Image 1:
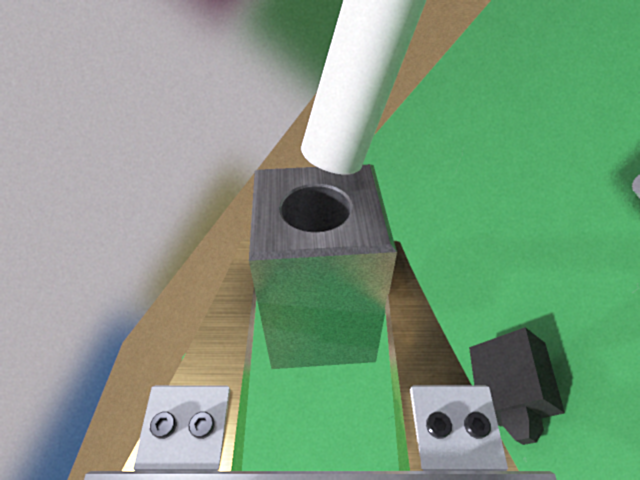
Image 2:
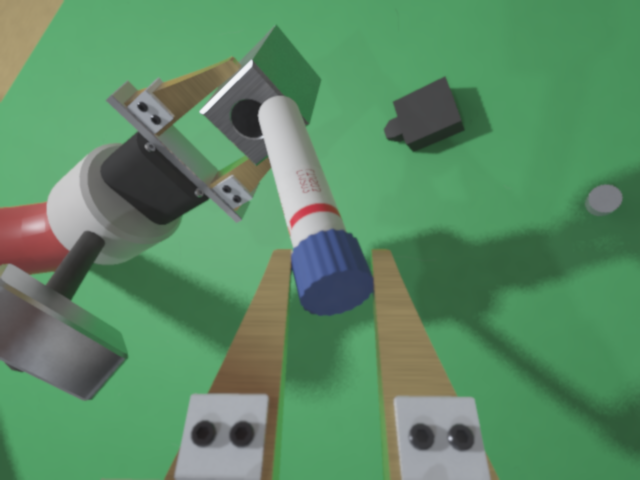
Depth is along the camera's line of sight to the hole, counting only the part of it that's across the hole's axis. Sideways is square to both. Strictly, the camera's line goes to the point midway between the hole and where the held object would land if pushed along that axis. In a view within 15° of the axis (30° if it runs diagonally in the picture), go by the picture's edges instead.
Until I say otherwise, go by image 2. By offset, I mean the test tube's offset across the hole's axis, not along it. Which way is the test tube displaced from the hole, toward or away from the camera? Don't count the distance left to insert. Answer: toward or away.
toward
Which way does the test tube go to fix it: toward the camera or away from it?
Away from the camera, 11.1 mm.
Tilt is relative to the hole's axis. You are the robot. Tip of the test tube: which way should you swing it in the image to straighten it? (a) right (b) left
a
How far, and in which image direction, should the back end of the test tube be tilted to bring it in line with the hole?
21° to the left
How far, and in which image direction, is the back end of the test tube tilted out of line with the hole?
21° to the right
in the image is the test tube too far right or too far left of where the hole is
too far right
